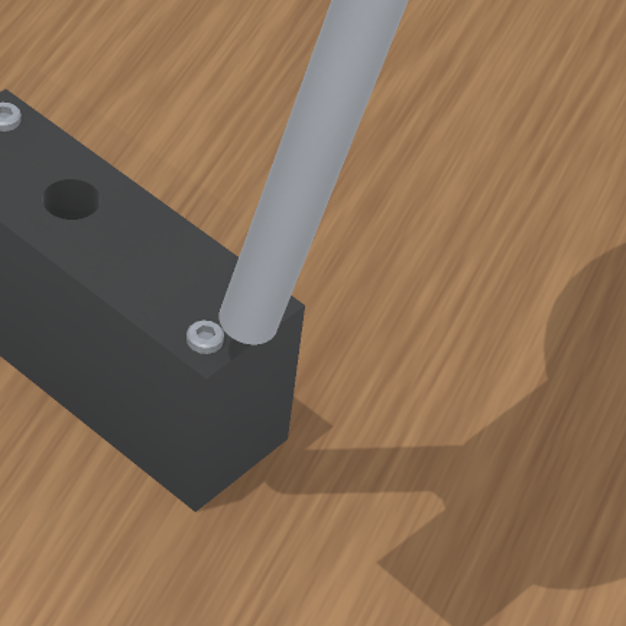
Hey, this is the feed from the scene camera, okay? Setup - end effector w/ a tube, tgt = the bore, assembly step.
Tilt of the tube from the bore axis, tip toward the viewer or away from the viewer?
Away
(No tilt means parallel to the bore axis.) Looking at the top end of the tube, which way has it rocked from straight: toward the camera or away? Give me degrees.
Toward the camera, 3°
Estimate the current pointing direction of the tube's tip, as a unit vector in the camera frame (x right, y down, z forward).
[-0.26, 0.60, 0.76]
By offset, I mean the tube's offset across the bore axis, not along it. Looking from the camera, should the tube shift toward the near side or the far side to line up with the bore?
Far side
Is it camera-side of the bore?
Yes.
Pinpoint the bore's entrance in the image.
(71, 199)
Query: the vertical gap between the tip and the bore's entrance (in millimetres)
7 mm
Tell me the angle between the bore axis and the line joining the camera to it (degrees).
46 deg
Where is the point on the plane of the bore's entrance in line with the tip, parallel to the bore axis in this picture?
(245, 354)
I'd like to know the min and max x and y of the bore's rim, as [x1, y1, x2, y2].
[42, 179, 100, 219]
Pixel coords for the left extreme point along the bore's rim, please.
(42, 197)
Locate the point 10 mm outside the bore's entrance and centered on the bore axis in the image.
(71, 152)
